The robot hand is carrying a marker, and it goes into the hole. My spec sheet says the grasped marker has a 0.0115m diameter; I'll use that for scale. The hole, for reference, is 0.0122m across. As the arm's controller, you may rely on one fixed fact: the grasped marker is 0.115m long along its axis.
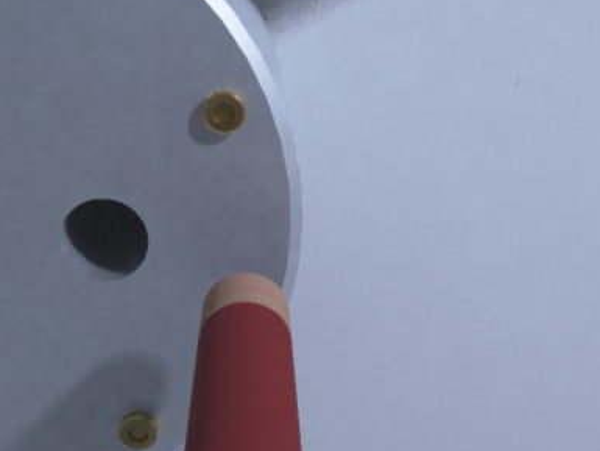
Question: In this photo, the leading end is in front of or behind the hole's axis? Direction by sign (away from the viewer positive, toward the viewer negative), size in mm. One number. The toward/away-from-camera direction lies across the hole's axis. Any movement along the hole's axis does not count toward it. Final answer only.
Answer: 1.6
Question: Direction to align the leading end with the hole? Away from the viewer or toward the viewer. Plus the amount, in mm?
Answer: toward, 1.6 mm
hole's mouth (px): [104, 240]
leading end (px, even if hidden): [245, 311]
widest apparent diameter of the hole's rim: 89 px
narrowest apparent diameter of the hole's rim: 82 px
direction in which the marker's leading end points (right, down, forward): [-0.09, -0.32, 0.94]
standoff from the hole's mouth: 11.6 mm
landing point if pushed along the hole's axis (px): [246, 281]
